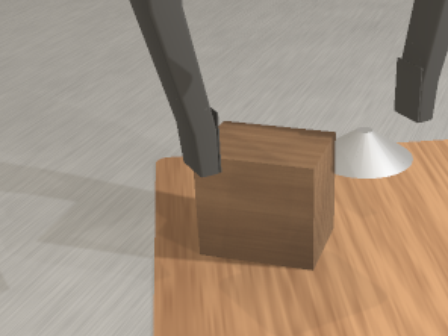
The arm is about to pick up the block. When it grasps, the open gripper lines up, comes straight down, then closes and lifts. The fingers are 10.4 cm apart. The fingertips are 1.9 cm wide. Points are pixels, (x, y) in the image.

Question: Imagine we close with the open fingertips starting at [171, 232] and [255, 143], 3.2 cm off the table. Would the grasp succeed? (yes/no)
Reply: yes
